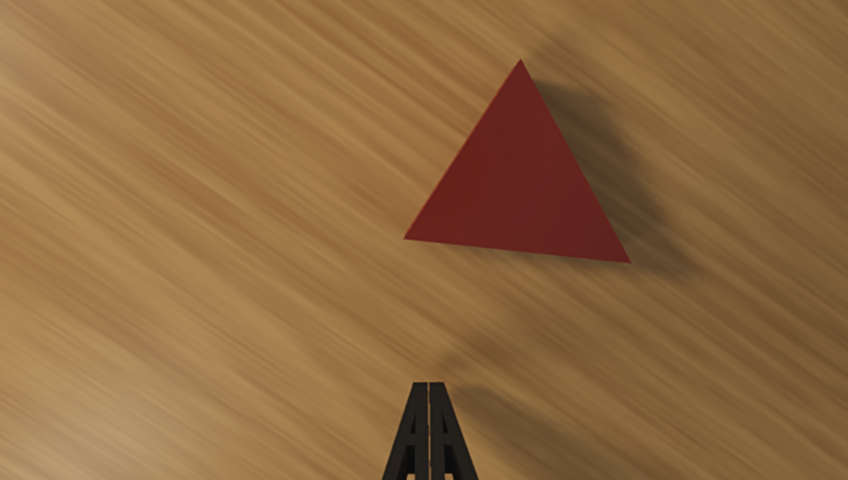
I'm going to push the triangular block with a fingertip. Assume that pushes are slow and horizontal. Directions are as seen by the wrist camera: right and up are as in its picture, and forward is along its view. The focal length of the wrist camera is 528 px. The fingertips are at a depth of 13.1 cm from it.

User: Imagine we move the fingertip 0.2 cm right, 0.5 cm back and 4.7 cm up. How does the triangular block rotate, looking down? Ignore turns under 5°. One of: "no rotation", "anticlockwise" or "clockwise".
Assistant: clockwise
